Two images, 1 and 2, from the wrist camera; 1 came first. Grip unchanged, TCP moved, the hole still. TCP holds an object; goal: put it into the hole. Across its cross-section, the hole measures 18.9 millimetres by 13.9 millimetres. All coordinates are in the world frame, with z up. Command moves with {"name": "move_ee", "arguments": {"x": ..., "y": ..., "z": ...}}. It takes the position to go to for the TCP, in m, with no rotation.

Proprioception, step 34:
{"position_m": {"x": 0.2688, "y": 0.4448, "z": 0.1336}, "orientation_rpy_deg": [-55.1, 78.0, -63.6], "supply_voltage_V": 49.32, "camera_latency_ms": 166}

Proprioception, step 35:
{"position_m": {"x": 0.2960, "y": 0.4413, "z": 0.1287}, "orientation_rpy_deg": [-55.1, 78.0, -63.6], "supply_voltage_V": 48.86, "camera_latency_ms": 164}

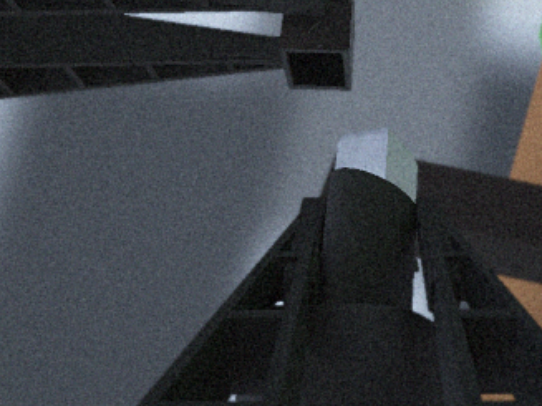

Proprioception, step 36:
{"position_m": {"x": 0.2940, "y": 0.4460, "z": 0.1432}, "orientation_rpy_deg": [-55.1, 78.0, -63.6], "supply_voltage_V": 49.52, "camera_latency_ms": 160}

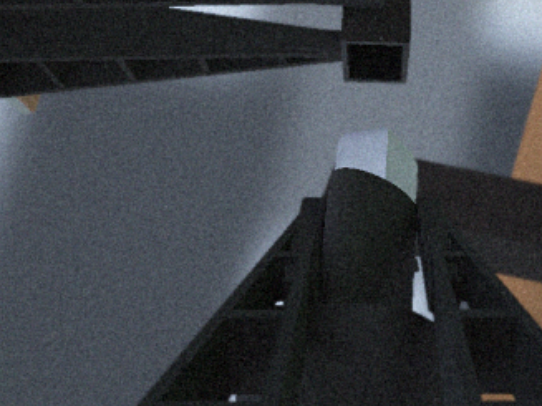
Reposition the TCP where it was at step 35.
{"name": "move_ee", "arguments": {"x": 0.2960, "y": 0.4413, "z": 0.1287}}

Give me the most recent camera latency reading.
160 ms
